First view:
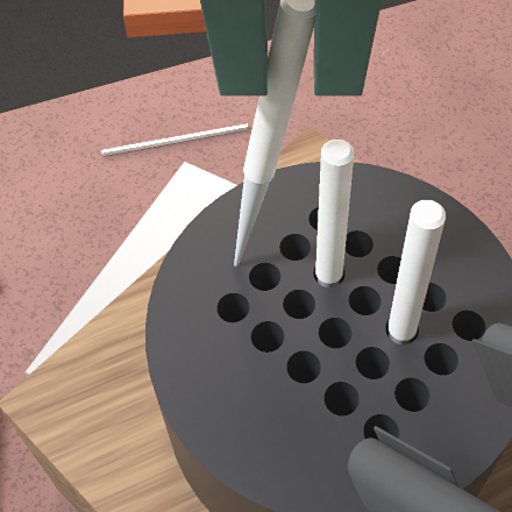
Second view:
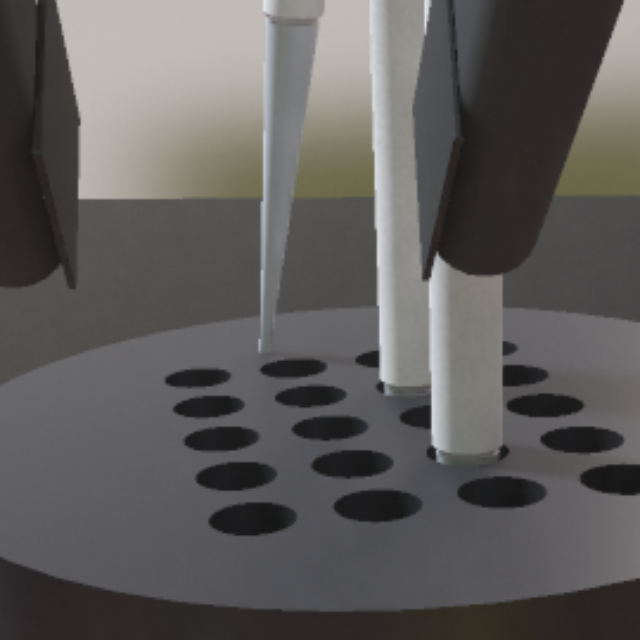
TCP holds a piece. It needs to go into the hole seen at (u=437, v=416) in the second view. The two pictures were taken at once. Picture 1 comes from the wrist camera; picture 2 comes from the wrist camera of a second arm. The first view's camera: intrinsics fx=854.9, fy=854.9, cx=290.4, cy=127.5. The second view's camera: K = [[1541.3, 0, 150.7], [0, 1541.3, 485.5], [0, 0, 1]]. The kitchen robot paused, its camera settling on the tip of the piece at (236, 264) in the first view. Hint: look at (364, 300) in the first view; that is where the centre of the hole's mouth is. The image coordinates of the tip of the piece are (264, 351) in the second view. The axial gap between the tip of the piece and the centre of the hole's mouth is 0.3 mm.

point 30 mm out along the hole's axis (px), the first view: (373, 242)
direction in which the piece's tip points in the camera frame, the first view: [-0.17, 0.62, 0.76]
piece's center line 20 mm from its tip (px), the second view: (276, 207)
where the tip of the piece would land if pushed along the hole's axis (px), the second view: (264, 353)
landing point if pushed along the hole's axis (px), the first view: (236, 264)
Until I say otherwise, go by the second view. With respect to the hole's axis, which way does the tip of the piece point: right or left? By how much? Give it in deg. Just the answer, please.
8 degrees left
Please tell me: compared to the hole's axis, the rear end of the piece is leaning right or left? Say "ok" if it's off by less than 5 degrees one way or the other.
right
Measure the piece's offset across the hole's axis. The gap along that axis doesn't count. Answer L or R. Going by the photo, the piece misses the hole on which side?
L
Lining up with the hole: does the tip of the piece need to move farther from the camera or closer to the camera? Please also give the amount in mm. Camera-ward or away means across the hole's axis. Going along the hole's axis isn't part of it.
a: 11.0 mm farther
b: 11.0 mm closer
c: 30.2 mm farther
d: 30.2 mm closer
d
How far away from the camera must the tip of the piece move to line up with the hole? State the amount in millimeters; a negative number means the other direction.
-30.2
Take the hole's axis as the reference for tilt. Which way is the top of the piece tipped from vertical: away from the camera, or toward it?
toward
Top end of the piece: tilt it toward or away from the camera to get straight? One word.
away
